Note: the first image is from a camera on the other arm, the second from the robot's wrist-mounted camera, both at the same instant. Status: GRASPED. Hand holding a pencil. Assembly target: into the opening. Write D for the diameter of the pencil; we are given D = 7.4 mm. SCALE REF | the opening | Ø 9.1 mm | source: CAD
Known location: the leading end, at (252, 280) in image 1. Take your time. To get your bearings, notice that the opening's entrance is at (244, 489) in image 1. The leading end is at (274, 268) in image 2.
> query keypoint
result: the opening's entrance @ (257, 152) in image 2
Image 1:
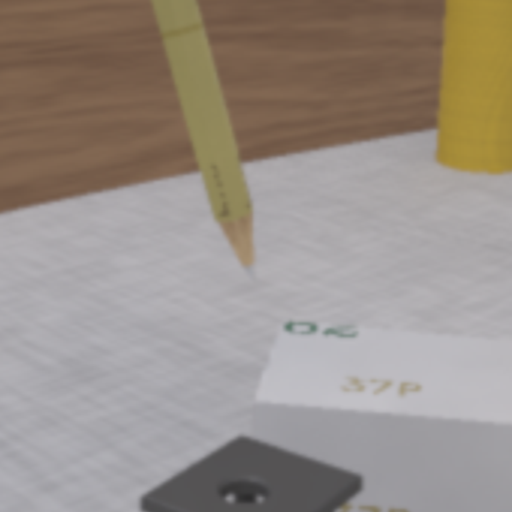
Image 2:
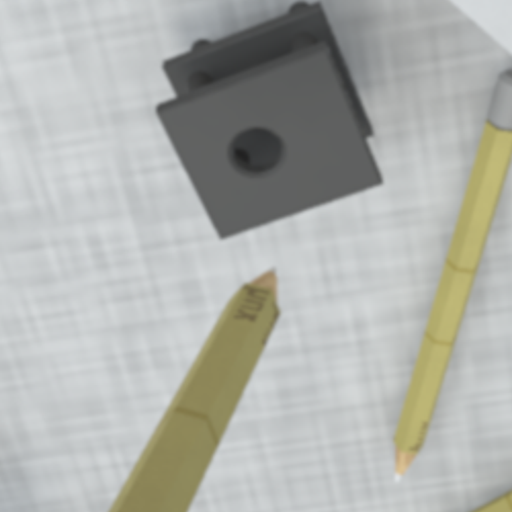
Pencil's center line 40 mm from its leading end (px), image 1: (190, 59)
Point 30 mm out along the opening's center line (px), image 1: (248, 338)
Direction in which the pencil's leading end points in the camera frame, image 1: [0.24, 0.87, 0.43]
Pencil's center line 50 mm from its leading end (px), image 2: (174, 460)
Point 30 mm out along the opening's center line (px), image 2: (258, 248)
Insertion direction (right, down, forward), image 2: [0.03, -0.49, 0.87]
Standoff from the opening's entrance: 39.6 mm
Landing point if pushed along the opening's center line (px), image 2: (270, 139)
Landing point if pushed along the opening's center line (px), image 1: (247, 479)
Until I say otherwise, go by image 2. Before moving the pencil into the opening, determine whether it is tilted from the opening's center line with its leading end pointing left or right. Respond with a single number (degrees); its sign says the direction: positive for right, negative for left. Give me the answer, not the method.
+13
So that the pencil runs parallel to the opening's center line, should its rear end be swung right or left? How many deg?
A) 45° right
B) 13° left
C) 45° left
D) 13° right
D
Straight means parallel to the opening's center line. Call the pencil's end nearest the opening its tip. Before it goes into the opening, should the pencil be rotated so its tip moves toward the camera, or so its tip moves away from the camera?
It should be rotated so its tip moves toward the camera.
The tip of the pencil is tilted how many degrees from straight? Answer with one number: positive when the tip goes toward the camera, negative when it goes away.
-10°
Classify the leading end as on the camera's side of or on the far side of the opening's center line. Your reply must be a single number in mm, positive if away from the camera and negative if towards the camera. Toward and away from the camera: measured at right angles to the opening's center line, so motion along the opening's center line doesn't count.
-2.7
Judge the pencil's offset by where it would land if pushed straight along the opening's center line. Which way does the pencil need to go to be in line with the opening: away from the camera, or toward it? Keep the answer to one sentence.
It needs to go away from the camera.
